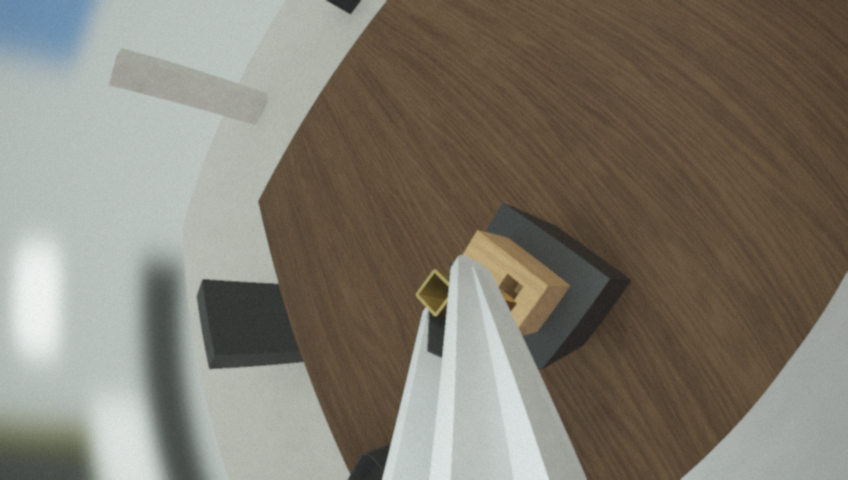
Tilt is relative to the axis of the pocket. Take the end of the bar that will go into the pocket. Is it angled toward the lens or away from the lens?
Away from the lens

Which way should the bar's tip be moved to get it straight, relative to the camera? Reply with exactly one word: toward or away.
toward

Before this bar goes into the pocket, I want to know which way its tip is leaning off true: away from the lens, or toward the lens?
Away from the lens

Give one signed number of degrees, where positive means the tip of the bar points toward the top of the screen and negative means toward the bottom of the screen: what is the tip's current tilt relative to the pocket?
-6

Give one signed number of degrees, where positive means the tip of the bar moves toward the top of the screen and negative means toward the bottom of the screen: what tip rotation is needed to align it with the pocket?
6

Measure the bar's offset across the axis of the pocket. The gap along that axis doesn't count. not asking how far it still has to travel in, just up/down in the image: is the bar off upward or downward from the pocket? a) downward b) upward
a

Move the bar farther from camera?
Yes
